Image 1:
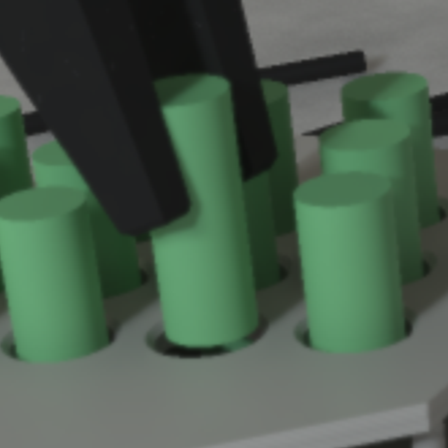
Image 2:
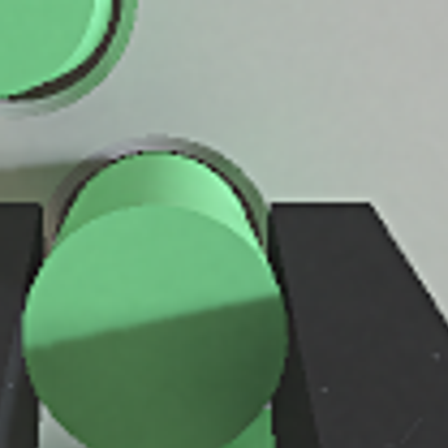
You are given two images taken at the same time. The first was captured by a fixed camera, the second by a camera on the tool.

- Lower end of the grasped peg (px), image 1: [211, 326]
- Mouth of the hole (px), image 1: [206, 331]
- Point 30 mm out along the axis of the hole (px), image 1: [183, 158]
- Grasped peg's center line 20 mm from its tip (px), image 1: [196, 212]
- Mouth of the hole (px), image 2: [156, 257]
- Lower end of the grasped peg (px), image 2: [156, 245]
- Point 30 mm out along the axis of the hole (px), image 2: [157, 322]
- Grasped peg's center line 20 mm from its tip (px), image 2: [156, 282]
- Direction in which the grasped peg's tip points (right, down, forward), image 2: [0.00, -0.14, 0.99]
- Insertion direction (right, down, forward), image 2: [0.00, -0.14, 0.99]
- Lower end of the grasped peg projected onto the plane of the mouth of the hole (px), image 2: [156, 243]
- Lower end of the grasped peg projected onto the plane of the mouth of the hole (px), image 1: [212, 333]
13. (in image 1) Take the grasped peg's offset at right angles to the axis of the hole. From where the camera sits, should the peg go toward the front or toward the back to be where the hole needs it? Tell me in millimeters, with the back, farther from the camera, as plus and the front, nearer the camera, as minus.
+0.8 mm
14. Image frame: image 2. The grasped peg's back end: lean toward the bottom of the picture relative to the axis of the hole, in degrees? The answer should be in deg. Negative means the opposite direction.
0
